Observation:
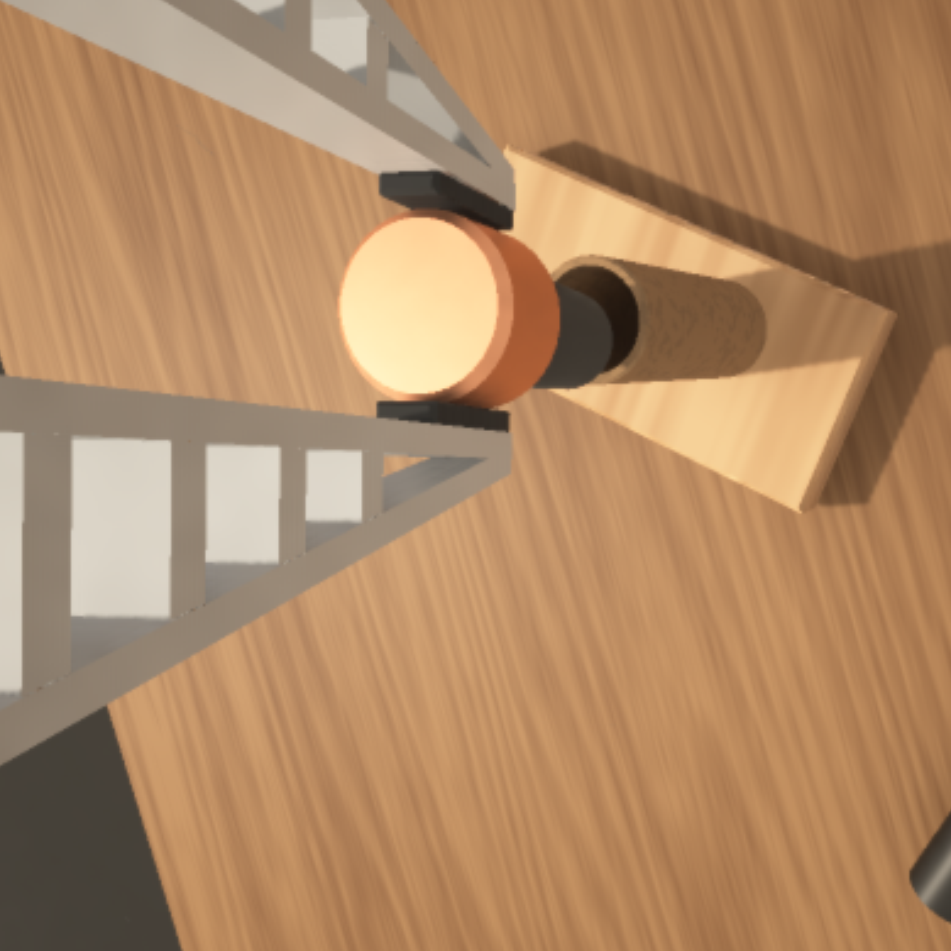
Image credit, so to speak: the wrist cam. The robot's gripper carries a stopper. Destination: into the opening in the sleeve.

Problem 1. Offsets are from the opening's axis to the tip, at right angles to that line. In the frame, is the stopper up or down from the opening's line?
It's down from the line in the frame.

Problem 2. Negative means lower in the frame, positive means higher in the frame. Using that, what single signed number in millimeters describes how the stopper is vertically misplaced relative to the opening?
-3 mm

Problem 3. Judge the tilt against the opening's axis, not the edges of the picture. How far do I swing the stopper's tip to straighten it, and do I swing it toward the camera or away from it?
3.3°, toward the camera

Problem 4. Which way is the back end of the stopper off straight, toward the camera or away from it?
Toward the camera, by 3.3°.

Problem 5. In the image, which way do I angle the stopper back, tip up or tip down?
Tip up

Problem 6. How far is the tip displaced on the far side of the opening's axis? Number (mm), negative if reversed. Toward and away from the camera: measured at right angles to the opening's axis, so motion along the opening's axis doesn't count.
0

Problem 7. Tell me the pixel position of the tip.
(566, 340)

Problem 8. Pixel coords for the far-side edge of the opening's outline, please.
(541, 318)

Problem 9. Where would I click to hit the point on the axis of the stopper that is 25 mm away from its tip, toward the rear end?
(446, 312)

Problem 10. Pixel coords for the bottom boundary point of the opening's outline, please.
(589, 374)

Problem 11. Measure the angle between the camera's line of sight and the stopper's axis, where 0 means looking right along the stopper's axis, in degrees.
26.8°

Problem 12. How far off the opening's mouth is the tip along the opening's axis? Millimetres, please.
6 mm

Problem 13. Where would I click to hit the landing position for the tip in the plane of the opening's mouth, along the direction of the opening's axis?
(592, 341)

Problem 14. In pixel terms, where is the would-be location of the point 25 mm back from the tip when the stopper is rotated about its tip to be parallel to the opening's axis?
(432, 336)
